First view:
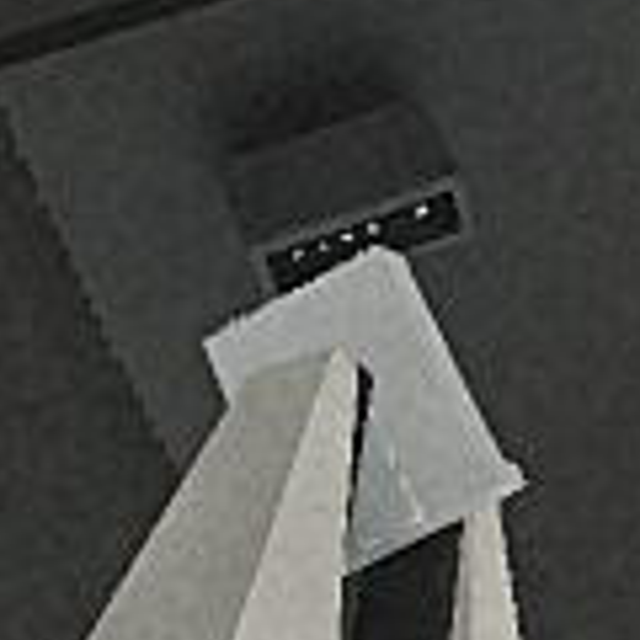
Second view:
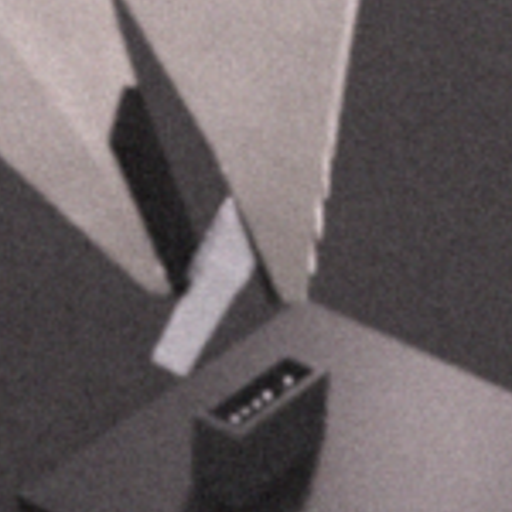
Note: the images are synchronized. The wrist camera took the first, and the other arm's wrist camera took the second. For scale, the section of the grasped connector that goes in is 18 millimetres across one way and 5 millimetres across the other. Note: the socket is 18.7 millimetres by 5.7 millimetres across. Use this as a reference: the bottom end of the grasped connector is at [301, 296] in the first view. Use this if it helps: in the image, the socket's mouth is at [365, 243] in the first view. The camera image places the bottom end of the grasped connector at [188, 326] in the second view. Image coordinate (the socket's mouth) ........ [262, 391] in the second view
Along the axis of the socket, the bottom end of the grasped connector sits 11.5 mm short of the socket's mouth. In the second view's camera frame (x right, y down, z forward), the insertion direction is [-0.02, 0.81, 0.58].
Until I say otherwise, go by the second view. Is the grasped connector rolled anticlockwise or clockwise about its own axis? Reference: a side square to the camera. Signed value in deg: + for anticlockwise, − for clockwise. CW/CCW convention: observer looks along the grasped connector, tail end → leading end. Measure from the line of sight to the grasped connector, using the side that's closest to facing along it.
3

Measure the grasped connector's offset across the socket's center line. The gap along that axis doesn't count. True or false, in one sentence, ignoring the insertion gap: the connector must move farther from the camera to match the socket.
True, it must move farther from the camera.

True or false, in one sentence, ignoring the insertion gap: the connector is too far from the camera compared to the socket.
False, it is not too far from the camera.

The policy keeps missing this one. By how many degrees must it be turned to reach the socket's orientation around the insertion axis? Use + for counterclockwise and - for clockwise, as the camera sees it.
-23°

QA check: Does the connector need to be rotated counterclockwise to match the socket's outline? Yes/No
No

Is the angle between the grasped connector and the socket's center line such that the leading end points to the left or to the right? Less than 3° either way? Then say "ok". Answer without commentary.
left

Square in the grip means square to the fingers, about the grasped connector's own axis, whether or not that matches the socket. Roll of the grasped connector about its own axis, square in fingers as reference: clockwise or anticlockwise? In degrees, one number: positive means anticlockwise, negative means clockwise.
-3

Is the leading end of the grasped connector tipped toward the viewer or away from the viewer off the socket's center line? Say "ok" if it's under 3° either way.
away

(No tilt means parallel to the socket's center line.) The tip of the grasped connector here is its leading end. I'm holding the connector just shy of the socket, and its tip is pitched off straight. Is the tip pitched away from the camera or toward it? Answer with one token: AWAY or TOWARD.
AWAY
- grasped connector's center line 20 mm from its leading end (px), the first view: [398, 507]
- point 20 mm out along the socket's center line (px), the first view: [437, 392]
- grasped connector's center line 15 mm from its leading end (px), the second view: [228, 258]
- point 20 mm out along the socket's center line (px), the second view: [269, 273]
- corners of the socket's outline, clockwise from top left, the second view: [206, 412], [286, 355], [317, 370], [237, 428]
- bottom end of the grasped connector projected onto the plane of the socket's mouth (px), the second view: [186, 393]
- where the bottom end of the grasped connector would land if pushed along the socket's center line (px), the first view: [267, 211]

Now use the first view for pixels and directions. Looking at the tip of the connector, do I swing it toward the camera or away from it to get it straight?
Away

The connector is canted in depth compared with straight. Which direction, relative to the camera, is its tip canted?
Toward the camera
